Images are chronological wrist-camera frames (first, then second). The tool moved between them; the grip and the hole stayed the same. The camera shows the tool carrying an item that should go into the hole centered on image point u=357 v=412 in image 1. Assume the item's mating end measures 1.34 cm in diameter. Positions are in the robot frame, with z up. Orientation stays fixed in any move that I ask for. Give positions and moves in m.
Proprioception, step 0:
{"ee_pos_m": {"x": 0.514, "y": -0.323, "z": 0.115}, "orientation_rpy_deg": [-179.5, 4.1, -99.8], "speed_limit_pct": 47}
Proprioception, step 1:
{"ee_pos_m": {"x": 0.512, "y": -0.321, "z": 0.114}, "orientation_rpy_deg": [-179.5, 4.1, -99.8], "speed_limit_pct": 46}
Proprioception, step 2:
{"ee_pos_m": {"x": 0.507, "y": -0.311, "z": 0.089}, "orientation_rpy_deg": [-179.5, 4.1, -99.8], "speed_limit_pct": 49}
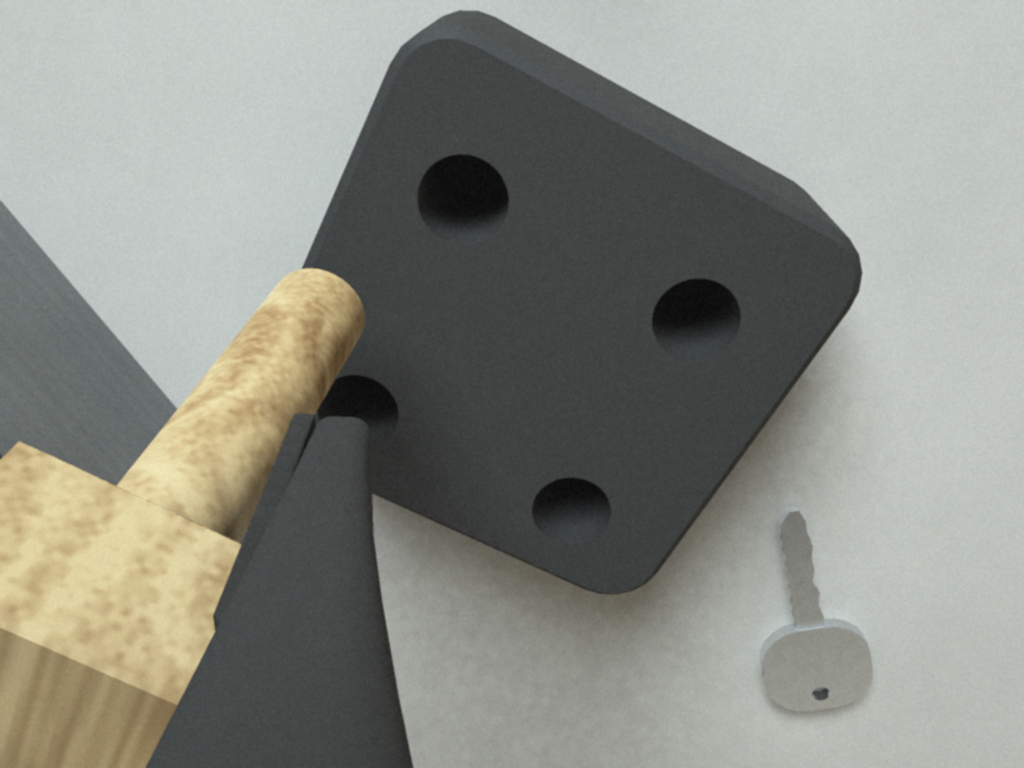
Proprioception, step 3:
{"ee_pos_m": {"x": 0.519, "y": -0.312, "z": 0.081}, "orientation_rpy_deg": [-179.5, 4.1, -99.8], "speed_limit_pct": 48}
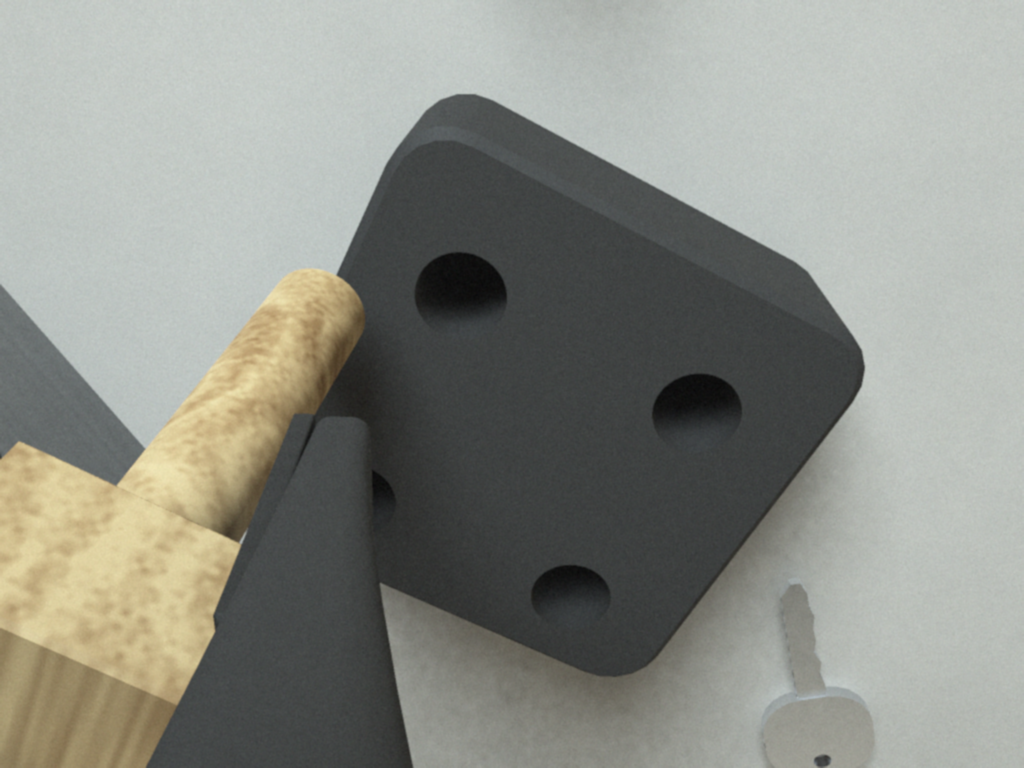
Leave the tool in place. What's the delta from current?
{"x": 0.000, "y": 0.000, "z": 0.000}
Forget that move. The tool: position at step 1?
{"x": 0.512, "y": -0.321, "z": 0.114}
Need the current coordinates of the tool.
{"x": 0.519, "y": -0.312, "z": 0.081}
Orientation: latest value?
[-179.5, 4.1, -99.8]
